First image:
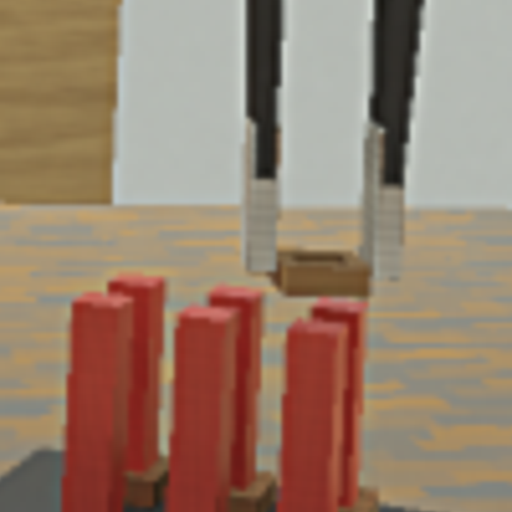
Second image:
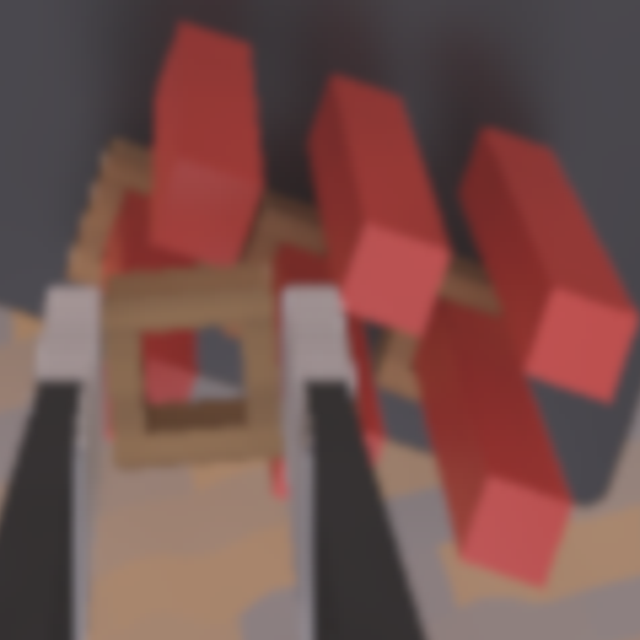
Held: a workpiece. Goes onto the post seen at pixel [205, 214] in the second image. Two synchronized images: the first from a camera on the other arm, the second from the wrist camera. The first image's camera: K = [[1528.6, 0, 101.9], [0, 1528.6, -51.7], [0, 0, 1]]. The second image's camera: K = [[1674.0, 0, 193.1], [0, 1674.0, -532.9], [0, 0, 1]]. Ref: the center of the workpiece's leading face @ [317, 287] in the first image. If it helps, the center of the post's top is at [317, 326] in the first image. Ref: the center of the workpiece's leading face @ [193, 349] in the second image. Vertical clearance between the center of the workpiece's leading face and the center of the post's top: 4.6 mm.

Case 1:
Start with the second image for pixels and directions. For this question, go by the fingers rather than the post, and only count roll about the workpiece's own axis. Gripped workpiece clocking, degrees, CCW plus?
+4°
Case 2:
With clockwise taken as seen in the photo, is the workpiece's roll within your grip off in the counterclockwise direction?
Yes
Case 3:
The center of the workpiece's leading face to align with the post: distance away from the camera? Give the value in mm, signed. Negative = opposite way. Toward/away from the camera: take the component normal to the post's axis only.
-11.4
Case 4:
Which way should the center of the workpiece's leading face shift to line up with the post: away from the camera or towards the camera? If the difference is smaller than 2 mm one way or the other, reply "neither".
towards
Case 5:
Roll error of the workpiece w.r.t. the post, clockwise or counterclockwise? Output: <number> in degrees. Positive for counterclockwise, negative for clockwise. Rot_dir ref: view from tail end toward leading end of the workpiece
24
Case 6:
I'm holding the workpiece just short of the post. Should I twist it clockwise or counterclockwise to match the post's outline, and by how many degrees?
Clockwise, 24 degrees.
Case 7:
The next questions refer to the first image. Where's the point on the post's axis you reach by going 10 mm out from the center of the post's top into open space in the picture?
[319, 270]
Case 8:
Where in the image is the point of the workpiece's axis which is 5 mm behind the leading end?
[318, 260]
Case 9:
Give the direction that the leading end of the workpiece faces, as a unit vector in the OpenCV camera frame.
[-0.05, 1.00, -0.01]
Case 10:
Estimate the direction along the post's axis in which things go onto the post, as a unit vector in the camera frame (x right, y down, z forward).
[-0.05, 1.00, -0.01]
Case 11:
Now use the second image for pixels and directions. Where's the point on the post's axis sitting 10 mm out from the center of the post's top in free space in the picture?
[206, 261]
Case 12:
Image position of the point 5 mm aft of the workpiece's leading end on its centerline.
[193, 376]
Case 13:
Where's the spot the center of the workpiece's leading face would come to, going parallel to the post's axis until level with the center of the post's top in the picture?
[193, 325]
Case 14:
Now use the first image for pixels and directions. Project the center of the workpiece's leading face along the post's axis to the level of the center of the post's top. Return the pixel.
[316, 312]
